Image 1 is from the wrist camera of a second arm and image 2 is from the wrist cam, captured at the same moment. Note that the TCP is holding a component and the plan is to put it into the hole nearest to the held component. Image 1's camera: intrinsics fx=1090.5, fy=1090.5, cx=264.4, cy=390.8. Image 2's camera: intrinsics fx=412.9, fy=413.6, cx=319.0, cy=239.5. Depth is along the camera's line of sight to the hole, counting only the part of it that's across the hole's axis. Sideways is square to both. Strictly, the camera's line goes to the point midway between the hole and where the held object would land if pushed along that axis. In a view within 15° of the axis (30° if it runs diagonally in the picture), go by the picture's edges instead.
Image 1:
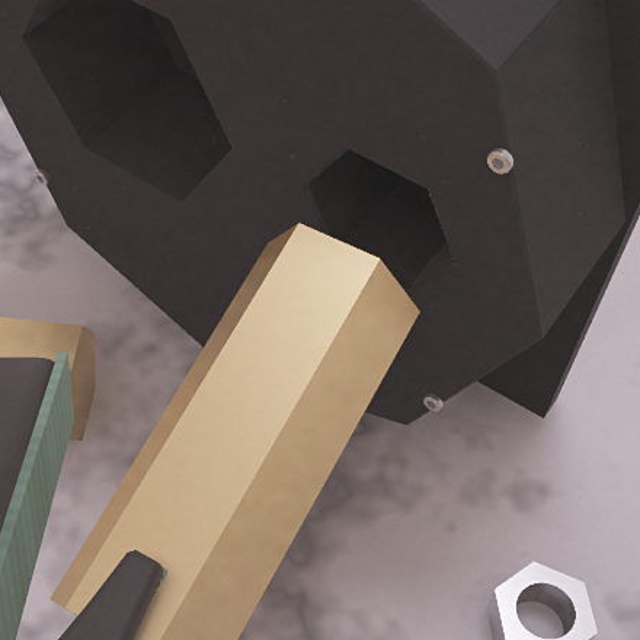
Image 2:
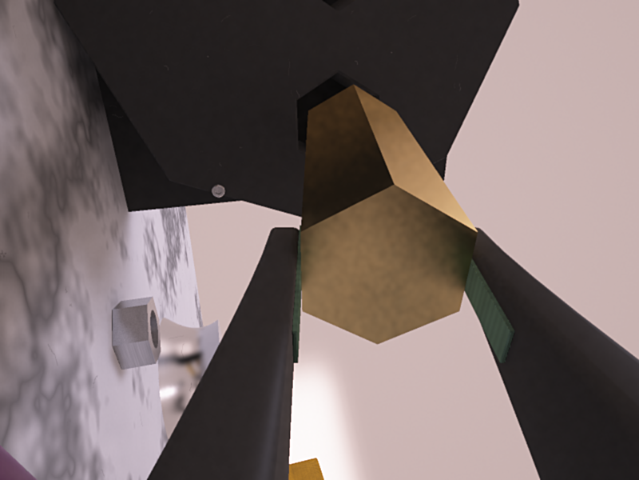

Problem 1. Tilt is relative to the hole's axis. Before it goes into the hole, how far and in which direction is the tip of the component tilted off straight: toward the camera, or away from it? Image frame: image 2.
10° away from the camera
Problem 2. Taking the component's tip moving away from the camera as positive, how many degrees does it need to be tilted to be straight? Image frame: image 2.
-10°
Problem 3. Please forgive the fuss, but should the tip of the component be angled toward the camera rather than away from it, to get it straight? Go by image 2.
Yes
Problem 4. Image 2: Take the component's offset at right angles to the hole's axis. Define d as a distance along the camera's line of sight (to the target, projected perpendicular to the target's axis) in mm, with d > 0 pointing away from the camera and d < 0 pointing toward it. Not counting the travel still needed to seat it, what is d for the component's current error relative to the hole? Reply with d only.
1.0
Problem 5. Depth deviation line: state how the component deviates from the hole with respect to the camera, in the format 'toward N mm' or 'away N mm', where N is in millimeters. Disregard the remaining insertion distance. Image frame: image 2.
away 1.0 mm
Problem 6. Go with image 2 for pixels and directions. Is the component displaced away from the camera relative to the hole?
Yes
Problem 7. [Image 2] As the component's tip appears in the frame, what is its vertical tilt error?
Tip tilted up
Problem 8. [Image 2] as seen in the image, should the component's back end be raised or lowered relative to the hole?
it should be raised.
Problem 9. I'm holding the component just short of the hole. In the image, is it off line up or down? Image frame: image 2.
down
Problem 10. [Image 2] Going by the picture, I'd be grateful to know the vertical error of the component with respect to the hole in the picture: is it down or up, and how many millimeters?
Down, 1.7 mm
